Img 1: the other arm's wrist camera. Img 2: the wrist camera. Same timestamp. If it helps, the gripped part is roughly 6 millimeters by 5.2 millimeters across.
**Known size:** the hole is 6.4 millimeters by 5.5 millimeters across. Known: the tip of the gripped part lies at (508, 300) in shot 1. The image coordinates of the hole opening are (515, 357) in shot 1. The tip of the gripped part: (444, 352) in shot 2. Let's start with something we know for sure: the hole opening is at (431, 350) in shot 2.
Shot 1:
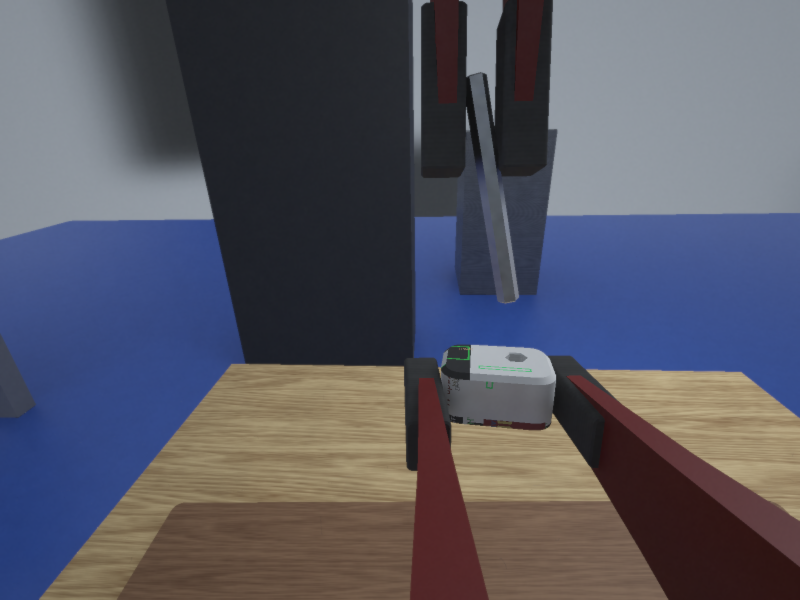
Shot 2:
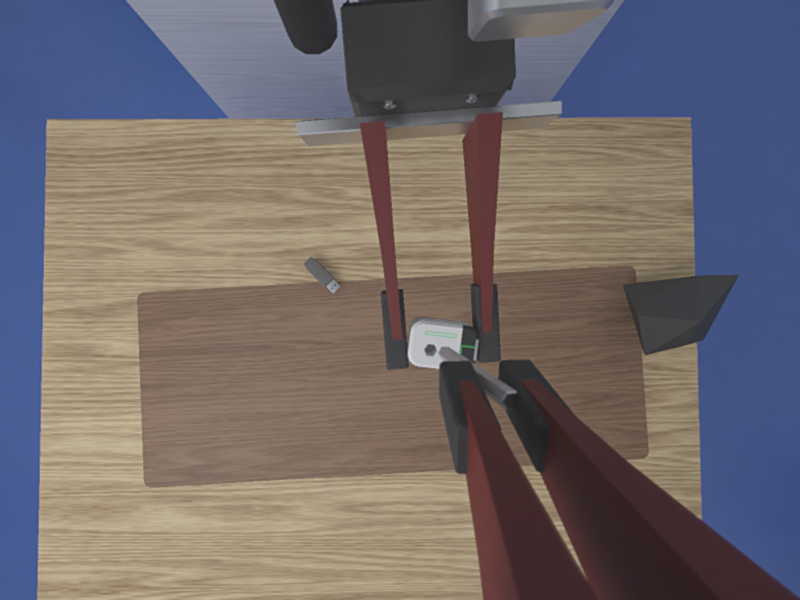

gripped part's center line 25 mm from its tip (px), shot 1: (494, 211)
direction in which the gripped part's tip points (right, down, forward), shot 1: [0.22, 0.94, 0.26]
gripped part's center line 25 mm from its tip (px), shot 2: (466, 368)
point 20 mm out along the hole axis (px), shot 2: (435, 360)
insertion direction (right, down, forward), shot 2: [-0.01, -0.08, 1.00]
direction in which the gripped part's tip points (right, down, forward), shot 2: [-0.21, -0.10, 0.97]
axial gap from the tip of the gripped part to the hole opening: 19.1 mm
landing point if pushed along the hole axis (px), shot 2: (439, 343)
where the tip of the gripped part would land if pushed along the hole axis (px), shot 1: (504, 361)
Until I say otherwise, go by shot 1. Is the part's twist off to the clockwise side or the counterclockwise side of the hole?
counterclockwise
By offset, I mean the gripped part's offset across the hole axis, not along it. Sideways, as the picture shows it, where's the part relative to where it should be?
Too far left
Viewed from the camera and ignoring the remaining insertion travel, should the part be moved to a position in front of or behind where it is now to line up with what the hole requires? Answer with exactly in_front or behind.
behind
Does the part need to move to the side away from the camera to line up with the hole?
Yes
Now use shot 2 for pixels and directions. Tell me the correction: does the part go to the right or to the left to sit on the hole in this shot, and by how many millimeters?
To the left, 3.9 millimeters
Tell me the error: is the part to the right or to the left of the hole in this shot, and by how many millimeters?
To the right, 3.9 millimeters
